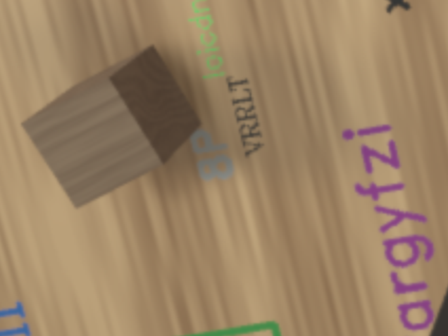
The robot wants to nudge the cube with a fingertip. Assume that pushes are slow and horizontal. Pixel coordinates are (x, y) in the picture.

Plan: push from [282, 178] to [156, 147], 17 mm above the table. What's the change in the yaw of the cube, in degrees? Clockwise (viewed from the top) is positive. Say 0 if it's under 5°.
0
